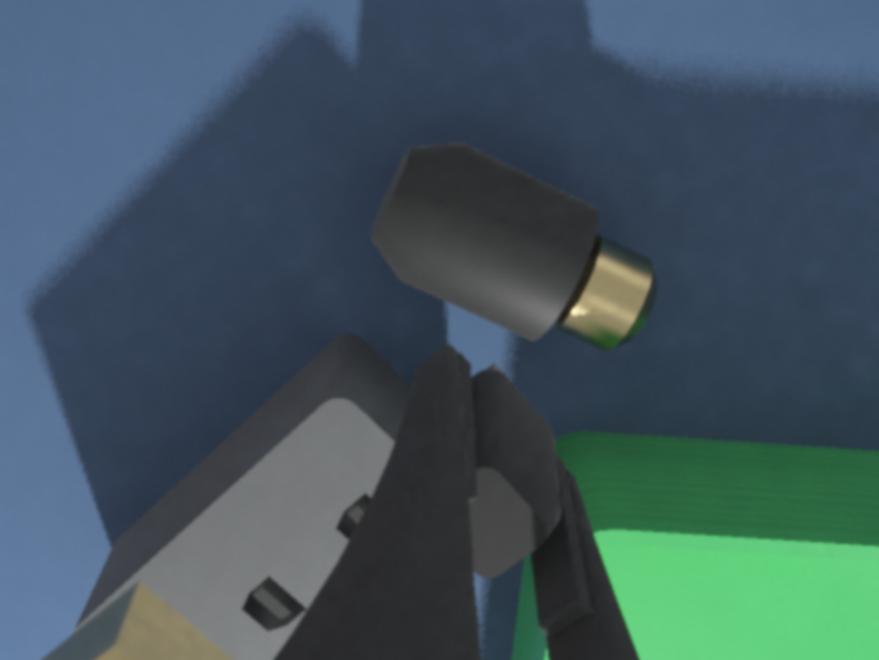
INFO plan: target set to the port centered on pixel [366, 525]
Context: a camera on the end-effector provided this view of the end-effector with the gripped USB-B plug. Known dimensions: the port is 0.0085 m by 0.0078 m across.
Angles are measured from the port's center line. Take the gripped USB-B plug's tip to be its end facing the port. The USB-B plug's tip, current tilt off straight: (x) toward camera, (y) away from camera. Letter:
y
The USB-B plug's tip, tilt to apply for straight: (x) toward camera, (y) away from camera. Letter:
x
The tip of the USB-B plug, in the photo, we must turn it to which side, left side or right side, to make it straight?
left
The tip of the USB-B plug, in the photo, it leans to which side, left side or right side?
right
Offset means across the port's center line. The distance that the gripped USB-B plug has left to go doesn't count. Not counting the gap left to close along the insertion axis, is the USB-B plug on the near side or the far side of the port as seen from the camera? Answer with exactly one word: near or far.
near
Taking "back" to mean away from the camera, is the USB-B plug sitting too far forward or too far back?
too far forward
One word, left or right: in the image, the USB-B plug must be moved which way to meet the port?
left
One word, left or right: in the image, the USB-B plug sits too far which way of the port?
right
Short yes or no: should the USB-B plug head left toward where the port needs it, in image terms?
Yes
